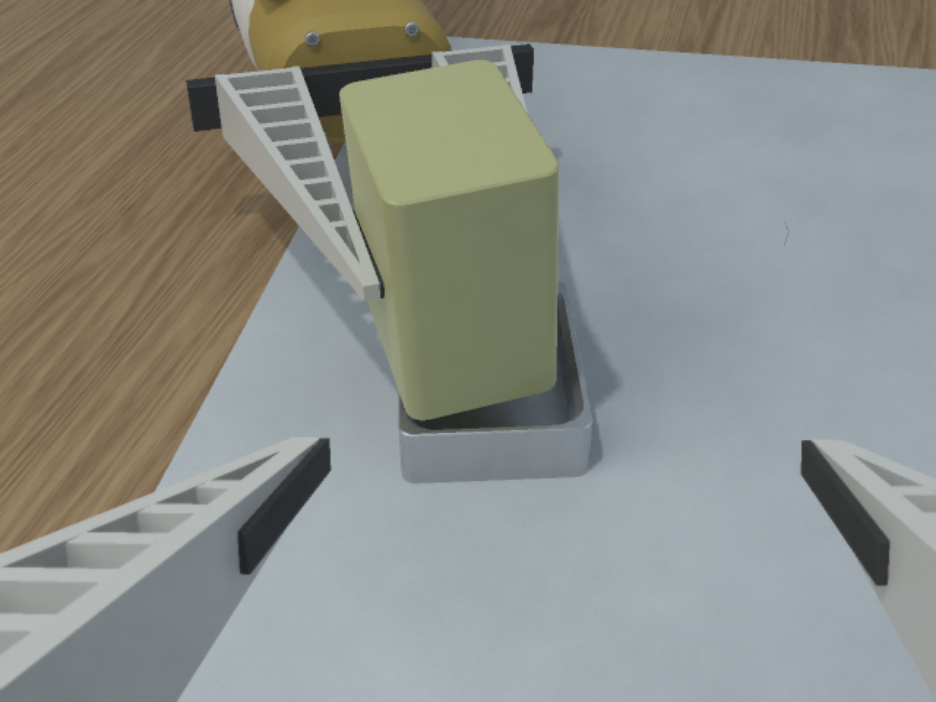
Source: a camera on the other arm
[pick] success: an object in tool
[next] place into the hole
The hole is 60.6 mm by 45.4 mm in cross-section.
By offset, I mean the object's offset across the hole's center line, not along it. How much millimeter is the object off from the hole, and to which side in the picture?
9.0 mm to the left
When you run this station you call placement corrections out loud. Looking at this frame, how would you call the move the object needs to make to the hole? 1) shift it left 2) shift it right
2
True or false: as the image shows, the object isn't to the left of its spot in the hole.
False
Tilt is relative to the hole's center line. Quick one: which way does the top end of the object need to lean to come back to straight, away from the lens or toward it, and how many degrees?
Away from the lens, 3°
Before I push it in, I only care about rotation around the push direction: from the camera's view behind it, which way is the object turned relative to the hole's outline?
Counterclockwise
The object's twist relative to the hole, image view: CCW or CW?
CCW
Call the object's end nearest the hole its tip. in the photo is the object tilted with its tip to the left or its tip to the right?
right
